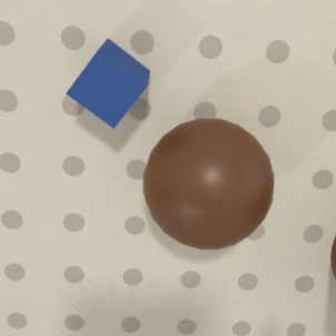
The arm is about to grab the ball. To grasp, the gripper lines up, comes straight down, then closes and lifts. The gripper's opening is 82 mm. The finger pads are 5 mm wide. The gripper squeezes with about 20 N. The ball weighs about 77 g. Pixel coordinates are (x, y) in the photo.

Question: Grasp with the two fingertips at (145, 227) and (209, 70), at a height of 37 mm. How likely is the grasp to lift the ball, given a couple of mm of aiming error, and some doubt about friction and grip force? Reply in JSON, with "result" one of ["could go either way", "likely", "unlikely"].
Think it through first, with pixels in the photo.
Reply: Way in: clear.
The fingers overlap it by 19 mm from their tips.
They meet a corner or a slope.
That's too steep for friction to hold.
Answer: {"result": "unlikely"}
